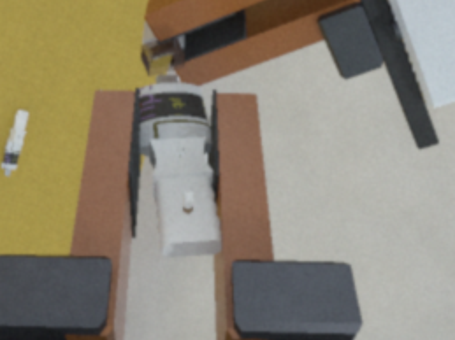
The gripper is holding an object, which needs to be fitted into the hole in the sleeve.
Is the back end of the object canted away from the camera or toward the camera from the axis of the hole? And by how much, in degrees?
away, 1°

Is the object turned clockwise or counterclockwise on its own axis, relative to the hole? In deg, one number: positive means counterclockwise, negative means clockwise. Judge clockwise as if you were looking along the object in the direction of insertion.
-20

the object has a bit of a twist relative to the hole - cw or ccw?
cw

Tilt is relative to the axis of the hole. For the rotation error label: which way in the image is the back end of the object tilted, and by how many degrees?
Right, 7°

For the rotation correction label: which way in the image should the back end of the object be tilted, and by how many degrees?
Left, 7°

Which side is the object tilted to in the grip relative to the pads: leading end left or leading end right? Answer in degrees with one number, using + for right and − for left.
-7
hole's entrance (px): [162, 62]
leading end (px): [166, 77]
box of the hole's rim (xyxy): [150, 55, 173, 68]
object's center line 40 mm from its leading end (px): [185, 206]
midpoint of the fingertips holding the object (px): [175, 123]
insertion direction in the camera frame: [0.01, -0.50, 0.87]
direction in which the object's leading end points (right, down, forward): [-0.10, -0.52, 0.85]
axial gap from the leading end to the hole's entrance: 8 mm
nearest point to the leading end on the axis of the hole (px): [161, 79]
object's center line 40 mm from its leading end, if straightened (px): [160, 202]
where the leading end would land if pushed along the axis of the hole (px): [167, 60]
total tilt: 7°
